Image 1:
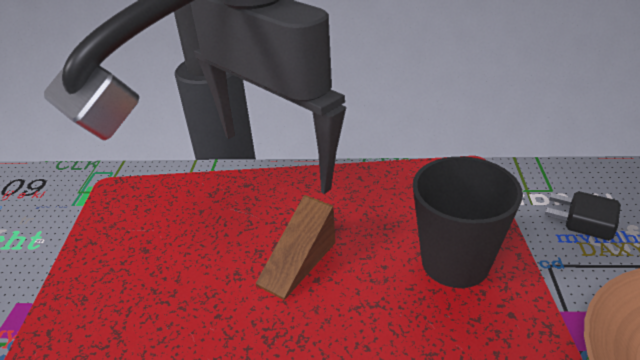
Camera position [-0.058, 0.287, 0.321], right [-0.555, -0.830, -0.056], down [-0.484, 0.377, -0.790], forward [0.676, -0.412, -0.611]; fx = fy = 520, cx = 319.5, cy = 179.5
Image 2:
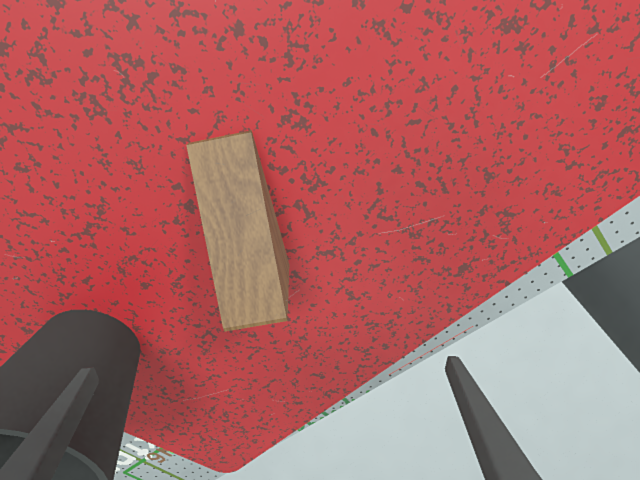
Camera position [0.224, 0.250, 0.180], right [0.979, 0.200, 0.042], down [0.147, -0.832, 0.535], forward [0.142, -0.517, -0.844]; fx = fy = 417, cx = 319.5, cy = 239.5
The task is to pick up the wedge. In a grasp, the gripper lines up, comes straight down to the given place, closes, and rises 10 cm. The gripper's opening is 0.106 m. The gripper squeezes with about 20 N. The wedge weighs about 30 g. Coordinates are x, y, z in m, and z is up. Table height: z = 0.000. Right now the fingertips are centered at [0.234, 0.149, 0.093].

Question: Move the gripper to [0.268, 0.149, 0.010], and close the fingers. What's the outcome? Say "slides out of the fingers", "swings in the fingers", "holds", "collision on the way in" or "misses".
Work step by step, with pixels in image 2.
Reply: Open fingertips: [241, 240] and [459, 236]
Their height above the table: 0.010 m
Way in: a finger hits the wedge at [235, 270].
Answer: collision on the way in
